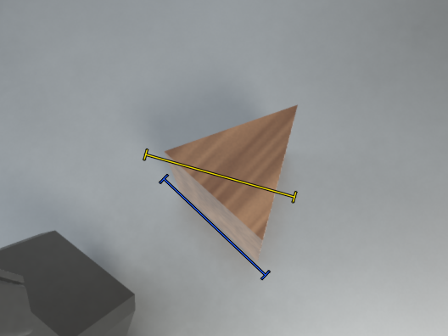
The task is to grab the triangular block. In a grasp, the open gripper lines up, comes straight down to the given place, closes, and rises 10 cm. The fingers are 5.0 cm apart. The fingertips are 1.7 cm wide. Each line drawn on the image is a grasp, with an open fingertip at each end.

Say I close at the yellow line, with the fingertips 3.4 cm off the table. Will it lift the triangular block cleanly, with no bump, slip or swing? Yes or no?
Yes
